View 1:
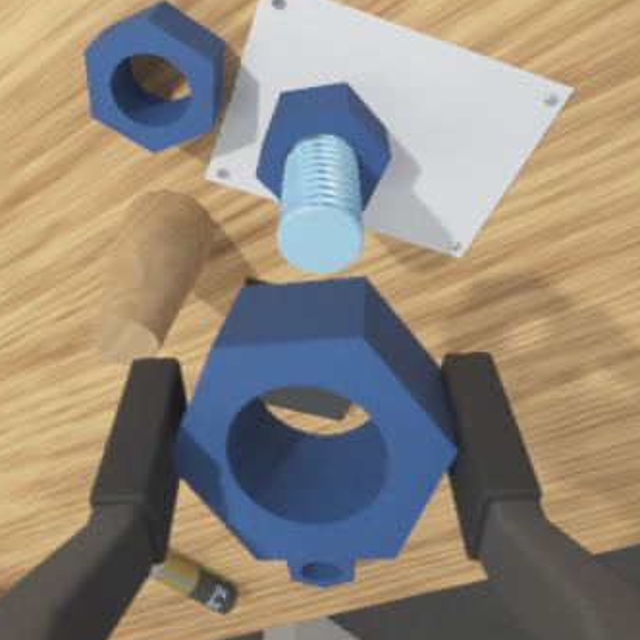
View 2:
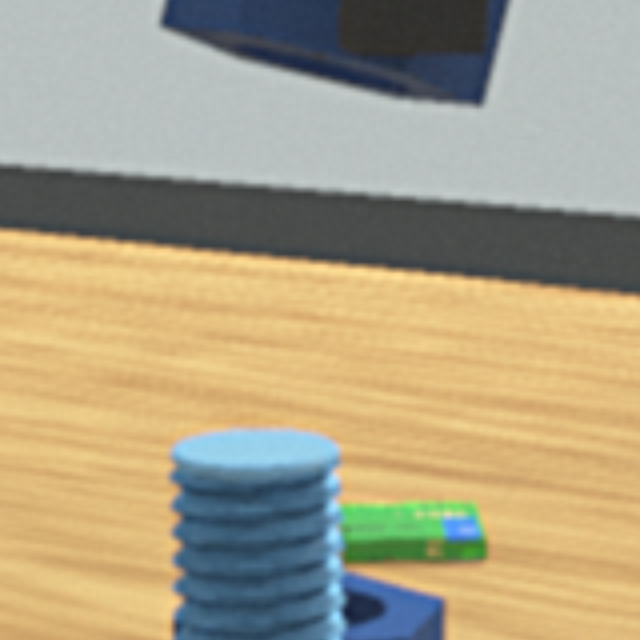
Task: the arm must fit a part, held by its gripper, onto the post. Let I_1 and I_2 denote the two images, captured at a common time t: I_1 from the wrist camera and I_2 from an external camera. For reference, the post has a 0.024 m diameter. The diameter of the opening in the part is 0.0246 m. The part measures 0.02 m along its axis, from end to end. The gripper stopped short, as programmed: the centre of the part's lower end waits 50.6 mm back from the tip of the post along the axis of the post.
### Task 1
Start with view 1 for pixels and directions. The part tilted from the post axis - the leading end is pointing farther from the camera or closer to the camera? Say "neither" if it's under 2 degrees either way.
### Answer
Farther

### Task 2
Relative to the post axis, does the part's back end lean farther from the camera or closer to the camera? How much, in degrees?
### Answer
18 degrees closer

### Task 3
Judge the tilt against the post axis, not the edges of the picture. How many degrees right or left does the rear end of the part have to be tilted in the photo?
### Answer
5° right.

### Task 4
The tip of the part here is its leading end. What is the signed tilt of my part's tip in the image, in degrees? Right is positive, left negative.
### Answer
5°

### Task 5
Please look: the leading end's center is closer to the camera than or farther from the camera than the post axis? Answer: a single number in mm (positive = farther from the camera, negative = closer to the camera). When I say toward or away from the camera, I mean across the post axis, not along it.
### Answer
-10.2

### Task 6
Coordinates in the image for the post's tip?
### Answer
(320, 242)

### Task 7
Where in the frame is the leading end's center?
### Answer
(319, 376)

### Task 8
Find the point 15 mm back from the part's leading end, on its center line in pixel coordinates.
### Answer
(309, 432)

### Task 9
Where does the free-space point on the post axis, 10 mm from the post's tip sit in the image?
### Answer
(319, 268)

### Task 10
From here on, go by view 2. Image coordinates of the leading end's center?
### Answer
(320, 67)

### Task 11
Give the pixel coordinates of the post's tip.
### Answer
(254, 447)

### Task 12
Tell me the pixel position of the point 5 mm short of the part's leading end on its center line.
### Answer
(329, 31)

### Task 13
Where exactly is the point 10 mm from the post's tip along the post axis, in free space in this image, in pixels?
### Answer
(252, 374)

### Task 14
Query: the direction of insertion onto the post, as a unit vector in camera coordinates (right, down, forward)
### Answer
[0.03, 0.98, 0.19]

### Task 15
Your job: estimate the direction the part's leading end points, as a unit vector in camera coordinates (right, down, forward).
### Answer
[-0.24, 0.97, 0.02]

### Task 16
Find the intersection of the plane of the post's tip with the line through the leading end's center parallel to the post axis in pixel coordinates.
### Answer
(327, 441)

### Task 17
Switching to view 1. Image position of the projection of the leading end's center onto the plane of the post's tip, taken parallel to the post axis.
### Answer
(322, 211)

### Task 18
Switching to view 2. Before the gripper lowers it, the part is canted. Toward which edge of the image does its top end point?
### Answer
Right

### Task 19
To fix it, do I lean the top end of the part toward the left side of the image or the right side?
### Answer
Left side
